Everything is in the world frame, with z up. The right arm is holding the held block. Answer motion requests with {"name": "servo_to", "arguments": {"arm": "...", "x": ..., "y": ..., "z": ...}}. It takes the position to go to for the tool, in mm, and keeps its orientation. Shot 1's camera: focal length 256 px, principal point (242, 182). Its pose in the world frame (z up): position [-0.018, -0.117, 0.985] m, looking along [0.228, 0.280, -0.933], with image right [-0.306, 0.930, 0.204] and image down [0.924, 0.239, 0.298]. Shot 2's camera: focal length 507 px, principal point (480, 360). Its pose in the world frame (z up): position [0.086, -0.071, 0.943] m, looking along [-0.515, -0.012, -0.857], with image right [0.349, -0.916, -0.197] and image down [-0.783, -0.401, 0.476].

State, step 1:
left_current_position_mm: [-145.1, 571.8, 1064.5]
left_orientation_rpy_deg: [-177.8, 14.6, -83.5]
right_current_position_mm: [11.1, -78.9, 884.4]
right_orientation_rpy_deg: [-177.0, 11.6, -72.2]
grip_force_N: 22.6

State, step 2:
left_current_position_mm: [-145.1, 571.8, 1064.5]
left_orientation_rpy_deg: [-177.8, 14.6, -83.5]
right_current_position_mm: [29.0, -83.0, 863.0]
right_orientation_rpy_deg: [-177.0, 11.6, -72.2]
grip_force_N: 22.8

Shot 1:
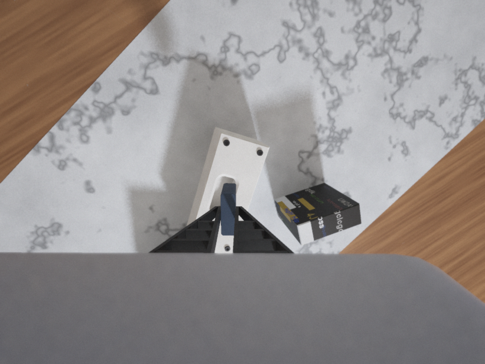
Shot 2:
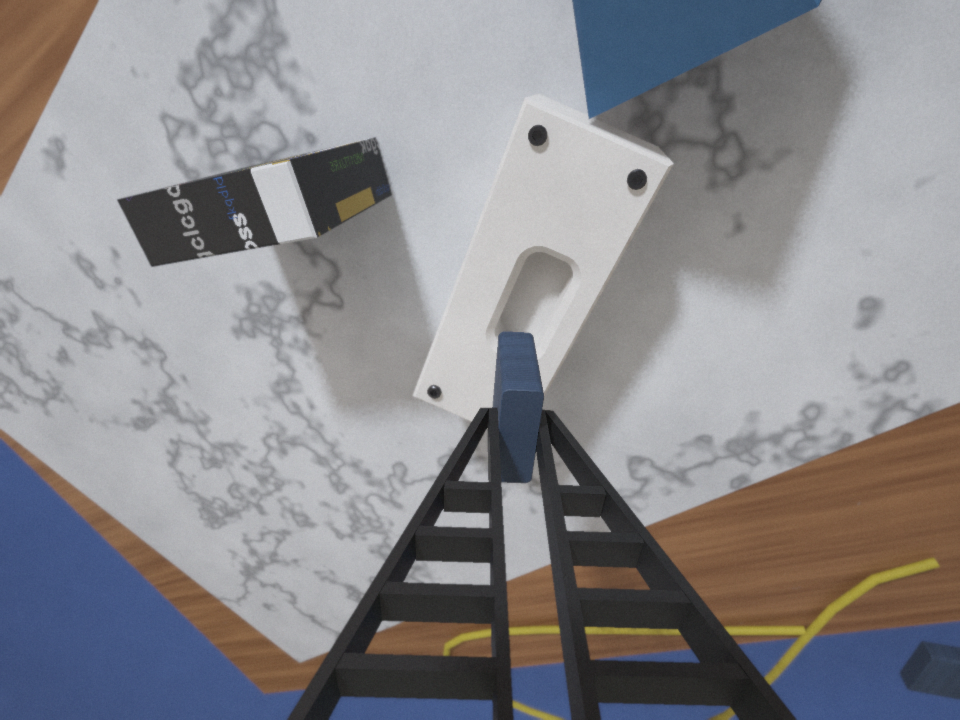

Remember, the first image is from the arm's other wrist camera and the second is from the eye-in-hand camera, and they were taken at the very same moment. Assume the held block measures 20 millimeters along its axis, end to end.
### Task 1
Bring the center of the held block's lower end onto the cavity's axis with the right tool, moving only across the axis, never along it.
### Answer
{"name": "servo_to", "arguments": {"arm": "right", "x": 35.1, "y": -82.0, "z": 863.0}}
